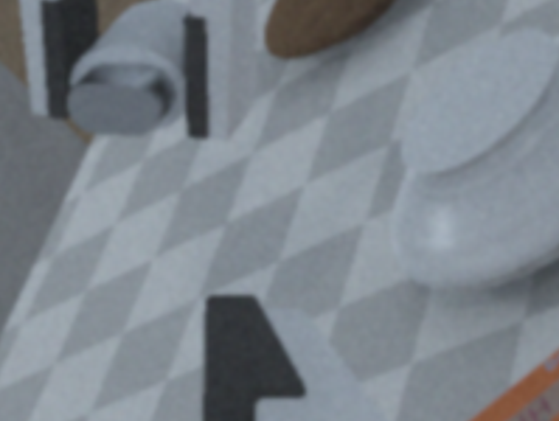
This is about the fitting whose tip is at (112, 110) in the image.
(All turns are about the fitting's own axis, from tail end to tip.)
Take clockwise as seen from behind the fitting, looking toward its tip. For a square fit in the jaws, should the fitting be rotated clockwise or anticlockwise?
anticlockwise
